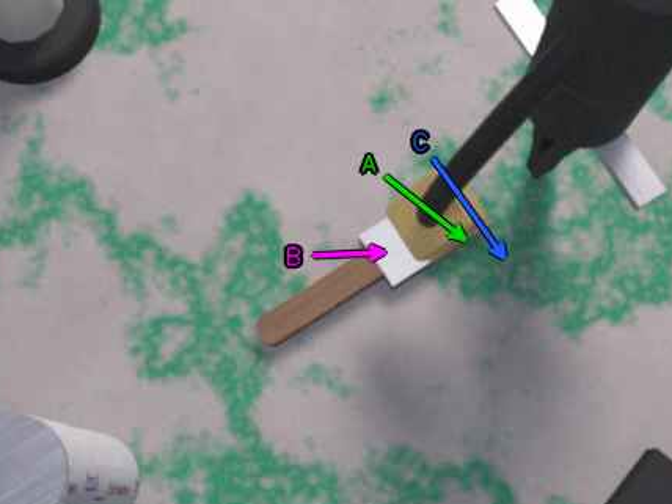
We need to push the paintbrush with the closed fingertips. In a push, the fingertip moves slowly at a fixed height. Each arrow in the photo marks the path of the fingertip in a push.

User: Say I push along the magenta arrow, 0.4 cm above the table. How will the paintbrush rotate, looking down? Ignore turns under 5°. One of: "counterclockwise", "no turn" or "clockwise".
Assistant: no turn
